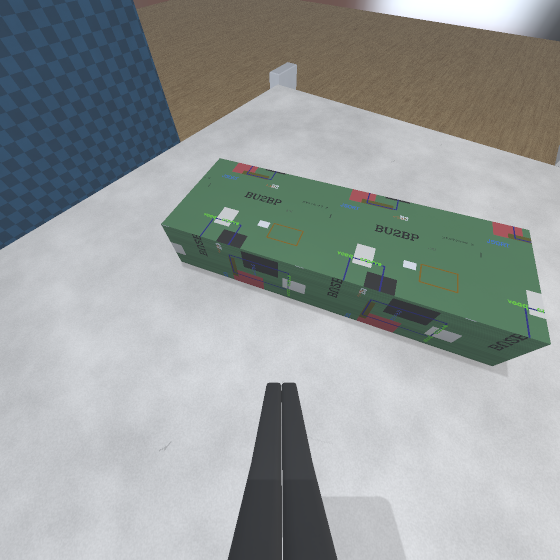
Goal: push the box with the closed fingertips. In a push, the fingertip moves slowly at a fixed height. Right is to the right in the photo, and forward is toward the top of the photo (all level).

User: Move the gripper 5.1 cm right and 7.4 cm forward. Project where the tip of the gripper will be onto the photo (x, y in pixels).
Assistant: (362, 265)

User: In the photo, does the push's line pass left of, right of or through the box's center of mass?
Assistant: Right of it

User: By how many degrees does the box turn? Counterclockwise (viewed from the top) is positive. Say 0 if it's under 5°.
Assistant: 16
